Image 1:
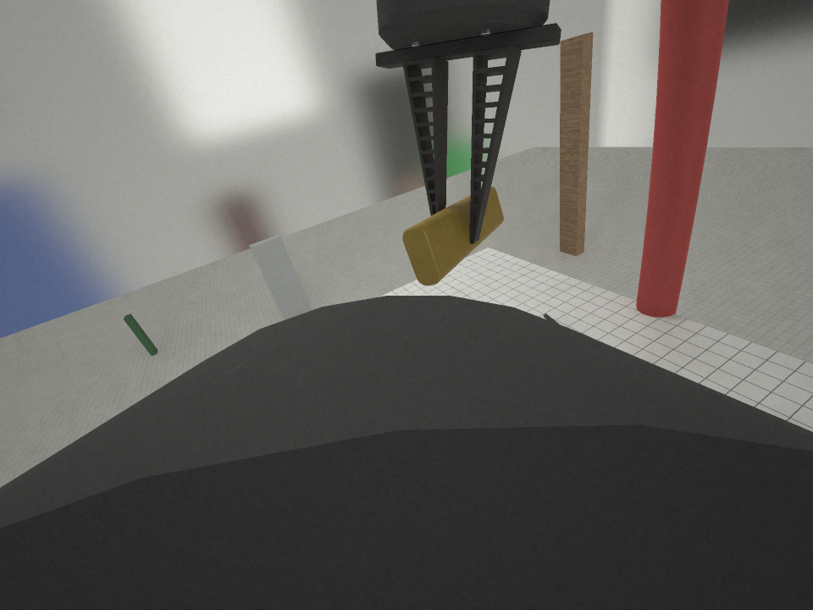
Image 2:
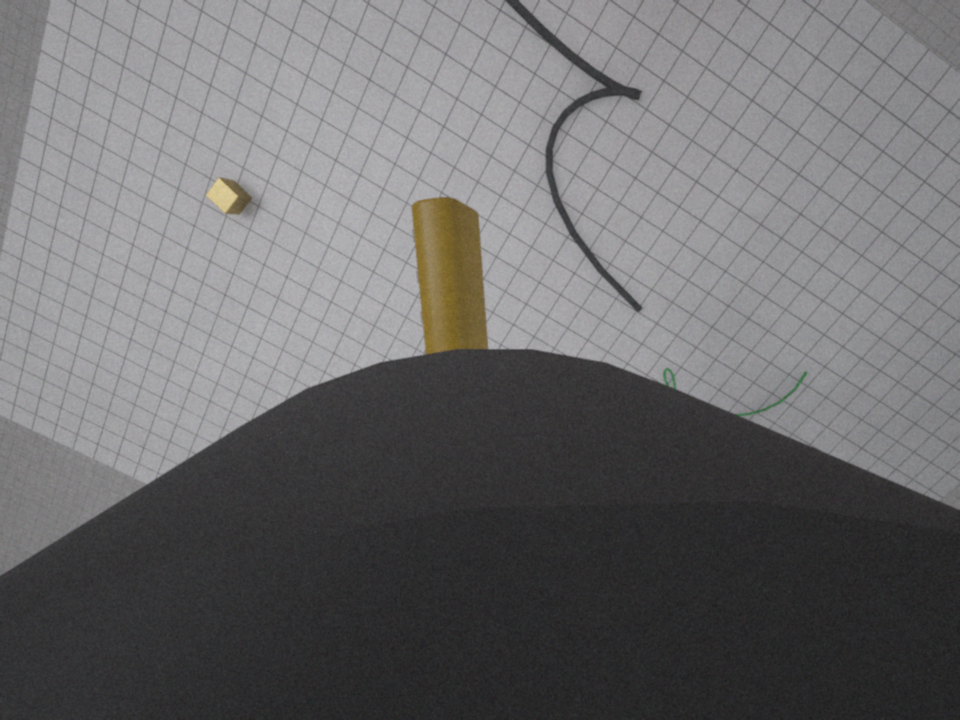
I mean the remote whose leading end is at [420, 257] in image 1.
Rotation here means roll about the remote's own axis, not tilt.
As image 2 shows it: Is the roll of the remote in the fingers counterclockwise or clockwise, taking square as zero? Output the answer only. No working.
clockwise
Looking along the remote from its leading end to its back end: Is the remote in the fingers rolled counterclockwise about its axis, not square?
yes
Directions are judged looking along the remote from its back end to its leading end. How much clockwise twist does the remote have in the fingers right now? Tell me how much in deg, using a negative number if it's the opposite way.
20
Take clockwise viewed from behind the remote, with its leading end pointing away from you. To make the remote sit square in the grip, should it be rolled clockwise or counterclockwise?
counterclockwise
